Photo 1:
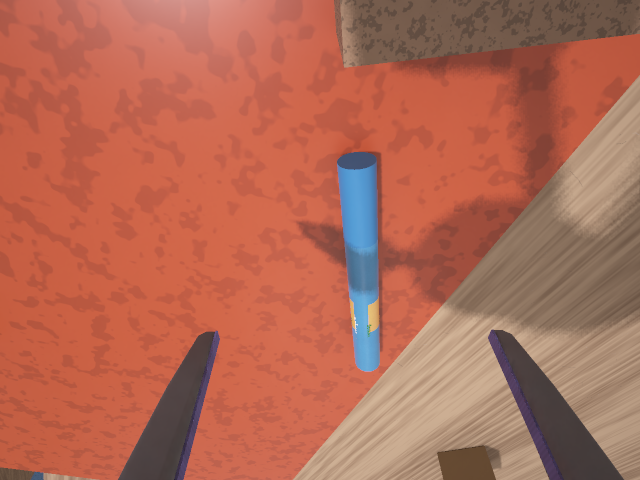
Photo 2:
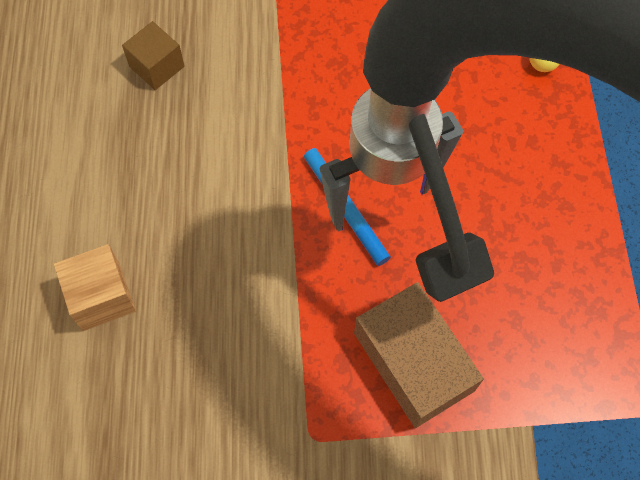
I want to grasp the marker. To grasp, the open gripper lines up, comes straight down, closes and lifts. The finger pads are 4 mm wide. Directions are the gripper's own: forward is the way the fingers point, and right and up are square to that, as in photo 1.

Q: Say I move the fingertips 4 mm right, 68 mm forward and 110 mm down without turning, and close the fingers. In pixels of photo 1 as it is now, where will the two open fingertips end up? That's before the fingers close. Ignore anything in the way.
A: (279, 356) and (408, 355)

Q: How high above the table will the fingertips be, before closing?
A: 8 mm

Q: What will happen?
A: It's held firmly, and lifts cleanly.

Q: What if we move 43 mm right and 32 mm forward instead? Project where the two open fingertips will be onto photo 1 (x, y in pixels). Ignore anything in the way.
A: (352, 263) and (572, 262)

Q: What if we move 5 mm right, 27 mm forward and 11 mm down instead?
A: (251, 294) and (466, 293)

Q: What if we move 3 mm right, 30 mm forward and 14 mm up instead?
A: (238, 237) and (477, 236)

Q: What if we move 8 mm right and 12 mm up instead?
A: (240, 307) and (530, 306)
